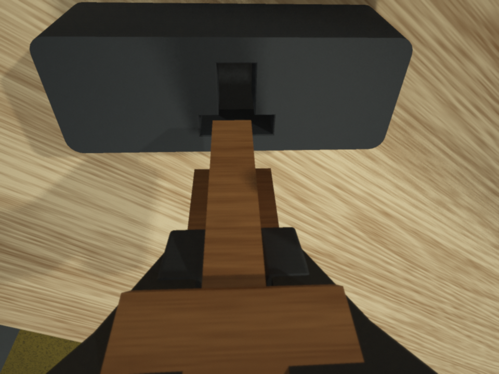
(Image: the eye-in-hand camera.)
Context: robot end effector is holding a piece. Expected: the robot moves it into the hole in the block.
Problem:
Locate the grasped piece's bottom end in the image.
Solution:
x=232, y=152

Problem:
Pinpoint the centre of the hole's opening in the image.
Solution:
x=236, y=102

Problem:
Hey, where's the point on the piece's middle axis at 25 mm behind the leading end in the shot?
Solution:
x=233, y=203

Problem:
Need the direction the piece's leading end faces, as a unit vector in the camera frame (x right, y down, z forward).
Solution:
[-0.05, -0.67, 0.74]

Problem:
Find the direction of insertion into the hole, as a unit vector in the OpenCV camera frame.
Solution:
[-0.06, -0.66, 0.75]

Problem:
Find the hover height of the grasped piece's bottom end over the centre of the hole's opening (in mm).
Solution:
16.5

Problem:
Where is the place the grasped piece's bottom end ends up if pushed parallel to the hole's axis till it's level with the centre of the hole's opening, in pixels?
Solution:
x=231, y=127

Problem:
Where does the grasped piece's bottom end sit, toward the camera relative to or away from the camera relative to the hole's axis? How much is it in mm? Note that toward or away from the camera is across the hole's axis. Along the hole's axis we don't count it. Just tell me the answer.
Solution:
10.3 mm away

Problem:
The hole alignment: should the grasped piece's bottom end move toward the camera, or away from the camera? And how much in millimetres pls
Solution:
10.3 mm toward
